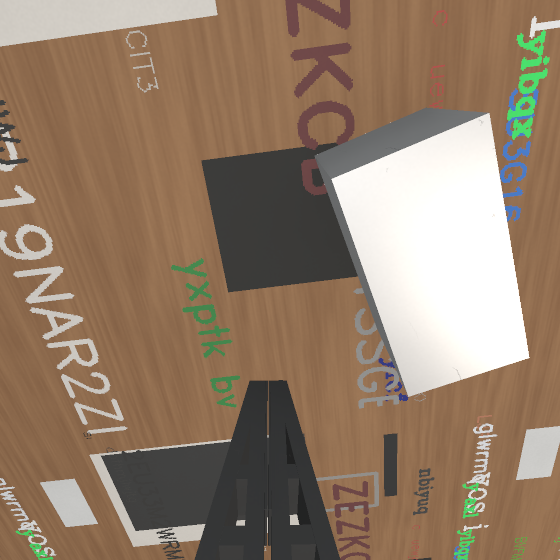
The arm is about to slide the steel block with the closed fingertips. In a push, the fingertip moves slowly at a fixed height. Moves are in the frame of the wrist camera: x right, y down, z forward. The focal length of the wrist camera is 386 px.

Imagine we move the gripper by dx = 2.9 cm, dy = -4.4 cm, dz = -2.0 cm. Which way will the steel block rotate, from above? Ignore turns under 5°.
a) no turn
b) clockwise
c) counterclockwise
b
